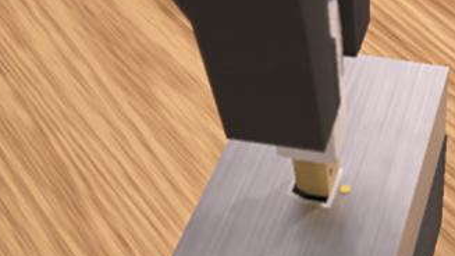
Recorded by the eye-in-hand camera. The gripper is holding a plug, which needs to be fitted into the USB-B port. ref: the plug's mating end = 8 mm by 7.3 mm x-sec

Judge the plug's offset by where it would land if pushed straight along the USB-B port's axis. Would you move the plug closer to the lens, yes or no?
Yes
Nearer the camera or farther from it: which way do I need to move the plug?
Nearer the camera.
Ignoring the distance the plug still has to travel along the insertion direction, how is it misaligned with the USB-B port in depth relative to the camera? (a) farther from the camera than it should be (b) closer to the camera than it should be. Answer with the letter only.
a
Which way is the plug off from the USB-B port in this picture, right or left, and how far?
Right, 0.8 mm
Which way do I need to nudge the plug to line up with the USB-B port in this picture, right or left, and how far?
Left, 0.8 mm
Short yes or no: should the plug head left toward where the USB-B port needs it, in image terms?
Yes
